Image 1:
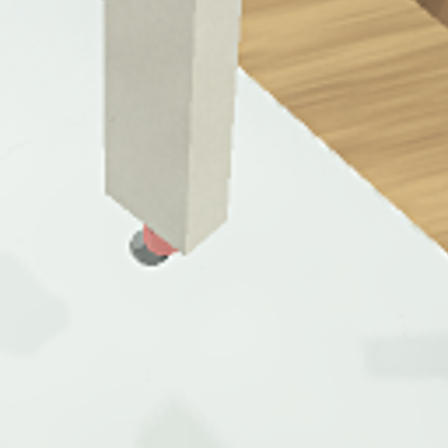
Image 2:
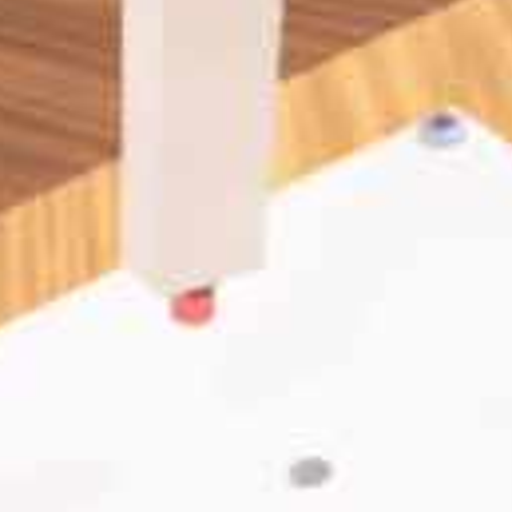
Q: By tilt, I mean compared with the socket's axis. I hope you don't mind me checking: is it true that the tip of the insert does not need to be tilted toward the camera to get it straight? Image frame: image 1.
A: Yes
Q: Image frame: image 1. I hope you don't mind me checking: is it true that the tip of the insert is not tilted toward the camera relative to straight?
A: No
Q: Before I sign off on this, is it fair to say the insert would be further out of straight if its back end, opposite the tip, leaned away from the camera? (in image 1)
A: Yes
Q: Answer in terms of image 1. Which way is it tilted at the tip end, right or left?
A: right
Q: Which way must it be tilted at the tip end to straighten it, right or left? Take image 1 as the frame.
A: left
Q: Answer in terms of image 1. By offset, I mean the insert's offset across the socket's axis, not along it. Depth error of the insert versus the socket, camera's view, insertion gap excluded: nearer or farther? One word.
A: nearer
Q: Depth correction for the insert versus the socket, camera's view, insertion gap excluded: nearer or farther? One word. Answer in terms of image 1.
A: farther
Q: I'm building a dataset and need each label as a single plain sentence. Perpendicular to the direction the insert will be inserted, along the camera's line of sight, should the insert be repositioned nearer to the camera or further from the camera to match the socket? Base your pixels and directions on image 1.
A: It should be repositioned further from the camera.
